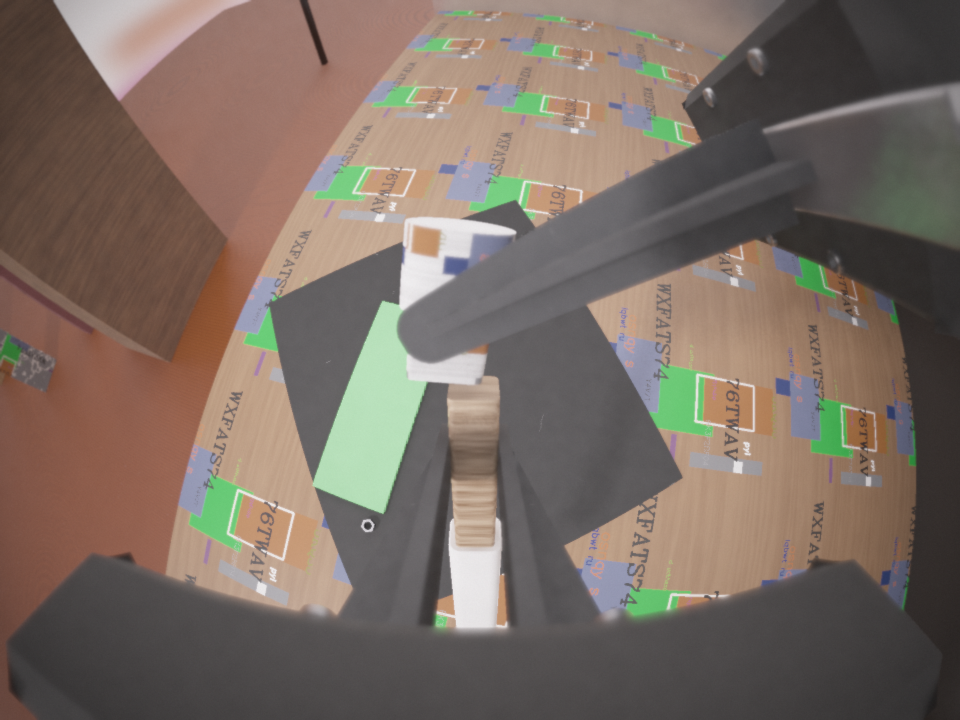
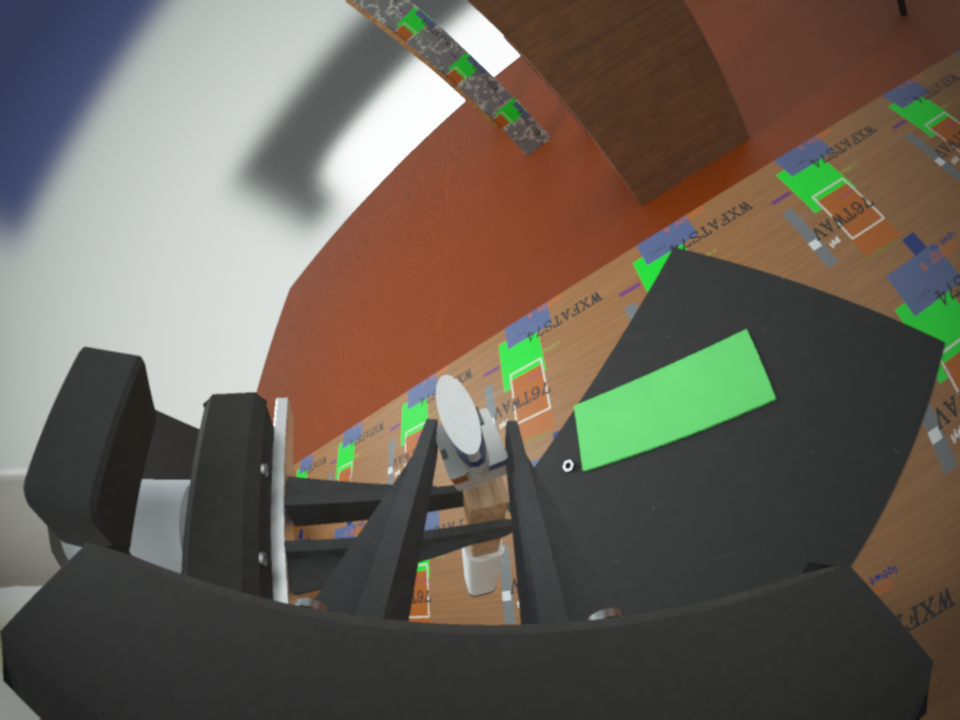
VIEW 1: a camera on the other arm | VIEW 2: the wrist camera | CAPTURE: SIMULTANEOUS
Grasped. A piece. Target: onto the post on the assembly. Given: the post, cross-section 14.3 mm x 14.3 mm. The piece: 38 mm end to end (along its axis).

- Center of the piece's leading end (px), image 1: [444, 361]
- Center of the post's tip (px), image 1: [473, 387]
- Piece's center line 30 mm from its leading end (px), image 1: [457, 256]
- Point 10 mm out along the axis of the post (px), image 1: [473, 355]
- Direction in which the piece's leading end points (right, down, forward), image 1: [-0.15, 0.81, 0.57]
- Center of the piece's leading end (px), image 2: [475, 458]
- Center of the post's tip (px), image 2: [485, 488]
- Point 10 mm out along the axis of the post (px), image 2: [485, 476]
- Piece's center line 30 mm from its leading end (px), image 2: [461, 424]
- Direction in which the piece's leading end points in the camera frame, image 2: [0.12, 0.55, 0.83]
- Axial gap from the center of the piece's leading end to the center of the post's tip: 9.1 mm
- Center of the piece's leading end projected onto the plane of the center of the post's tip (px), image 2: [475, 471]
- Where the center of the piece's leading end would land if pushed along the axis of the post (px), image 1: [445, 390]
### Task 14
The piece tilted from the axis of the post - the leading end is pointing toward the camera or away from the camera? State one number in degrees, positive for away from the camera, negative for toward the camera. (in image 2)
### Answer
+11
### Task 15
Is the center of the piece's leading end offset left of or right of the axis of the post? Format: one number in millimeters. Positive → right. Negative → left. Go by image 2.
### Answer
-3.7
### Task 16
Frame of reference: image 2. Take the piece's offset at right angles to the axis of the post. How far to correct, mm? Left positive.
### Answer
-3.7 mm
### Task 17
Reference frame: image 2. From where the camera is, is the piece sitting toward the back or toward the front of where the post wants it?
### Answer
back
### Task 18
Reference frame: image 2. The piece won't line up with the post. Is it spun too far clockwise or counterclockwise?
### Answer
It's spun 5° too far counterclockwise.
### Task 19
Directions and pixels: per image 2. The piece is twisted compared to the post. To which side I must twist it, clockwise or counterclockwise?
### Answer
Clockwise
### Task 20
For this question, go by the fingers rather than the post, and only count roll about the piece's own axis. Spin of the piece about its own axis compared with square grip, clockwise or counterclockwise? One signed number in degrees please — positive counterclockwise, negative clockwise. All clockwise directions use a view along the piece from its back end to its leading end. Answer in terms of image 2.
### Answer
+21
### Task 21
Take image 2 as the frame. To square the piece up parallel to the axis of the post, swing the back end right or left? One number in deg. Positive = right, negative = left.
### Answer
+7
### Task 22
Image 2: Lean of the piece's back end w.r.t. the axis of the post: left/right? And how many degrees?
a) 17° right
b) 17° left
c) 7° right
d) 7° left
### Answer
d
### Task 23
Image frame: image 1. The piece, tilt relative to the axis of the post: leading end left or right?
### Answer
Left
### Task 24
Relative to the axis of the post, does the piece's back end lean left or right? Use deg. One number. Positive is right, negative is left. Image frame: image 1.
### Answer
+8
